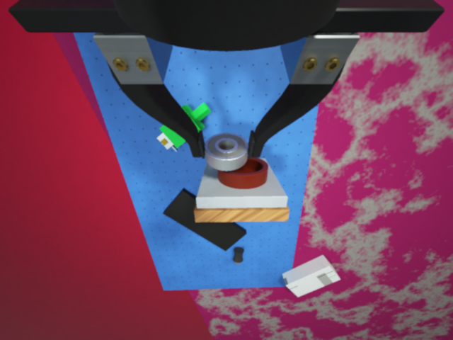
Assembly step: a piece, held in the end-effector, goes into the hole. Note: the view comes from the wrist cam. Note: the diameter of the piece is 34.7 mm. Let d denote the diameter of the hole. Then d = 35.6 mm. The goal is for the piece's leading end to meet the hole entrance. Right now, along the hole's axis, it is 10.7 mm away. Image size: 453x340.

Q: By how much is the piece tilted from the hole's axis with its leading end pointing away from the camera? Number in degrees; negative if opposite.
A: +21
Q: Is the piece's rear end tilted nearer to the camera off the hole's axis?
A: yes
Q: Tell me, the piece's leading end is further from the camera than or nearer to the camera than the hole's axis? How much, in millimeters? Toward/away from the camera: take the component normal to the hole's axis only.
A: Can't tell exactly from this view: probably between 15.0 mm nearer and 4.0 mm nearer. I'd look again from closer, or from another side.
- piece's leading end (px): x=226, y=155
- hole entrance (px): x=242, y=164
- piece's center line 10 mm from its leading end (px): x=226, y=146
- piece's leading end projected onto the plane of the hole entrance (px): x=226, y=167
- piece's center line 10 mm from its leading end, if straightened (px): x=226, y=144
